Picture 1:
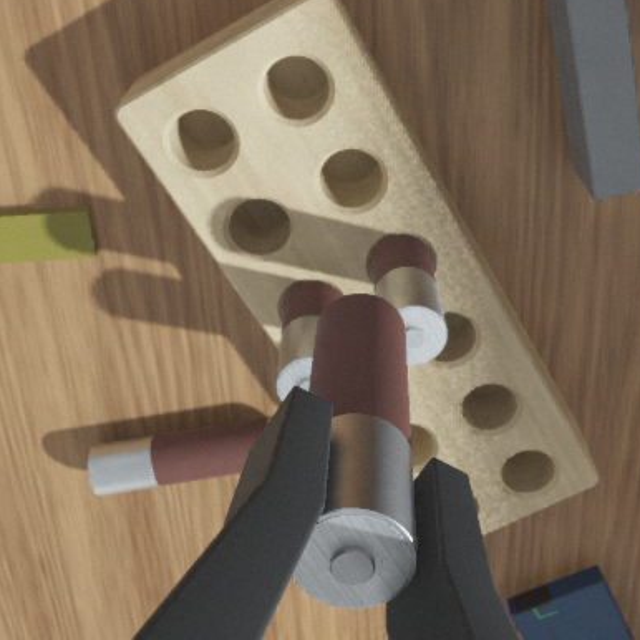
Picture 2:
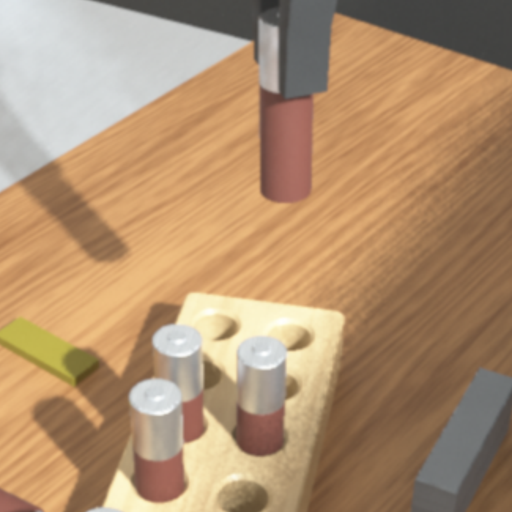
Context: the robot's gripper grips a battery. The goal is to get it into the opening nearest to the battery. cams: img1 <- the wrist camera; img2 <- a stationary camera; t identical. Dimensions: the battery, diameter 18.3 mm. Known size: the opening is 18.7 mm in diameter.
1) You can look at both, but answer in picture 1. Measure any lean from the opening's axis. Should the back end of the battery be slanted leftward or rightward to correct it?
It should be slanted rightward.

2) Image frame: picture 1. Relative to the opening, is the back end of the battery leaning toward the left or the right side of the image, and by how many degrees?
Toward the left side, 2.7 degrees

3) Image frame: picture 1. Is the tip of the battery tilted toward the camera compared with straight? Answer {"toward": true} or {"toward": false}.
{"toward": false}

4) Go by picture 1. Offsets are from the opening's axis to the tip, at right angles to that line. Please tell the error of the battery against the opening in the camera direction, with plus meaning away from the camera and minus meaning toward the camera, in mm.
-2 mm

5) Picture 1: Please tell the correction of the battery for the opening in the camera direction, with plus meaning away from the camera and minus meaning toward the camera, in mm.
+2 mm
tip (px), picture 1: (360, 332)
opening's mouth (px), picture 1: (351, 180)
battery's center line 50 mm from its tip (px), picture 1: (355, 492)
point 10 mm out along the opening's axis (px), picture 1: (352, 193)
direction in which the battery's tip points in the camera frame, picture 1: [0.01, -0.40, 0.91]
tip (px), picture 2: (285, 191)
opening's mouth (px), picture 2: (275, 383)
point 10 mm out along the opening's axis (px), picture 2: (275, 364)
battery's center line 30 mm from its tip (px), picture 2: (286, 114)
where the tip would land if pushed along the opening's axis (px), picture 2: (279, 380)
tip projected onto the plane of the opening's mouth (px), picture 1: (351, 173)

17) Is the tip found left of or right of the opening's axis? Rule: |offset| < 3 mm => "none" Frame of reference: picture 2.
none
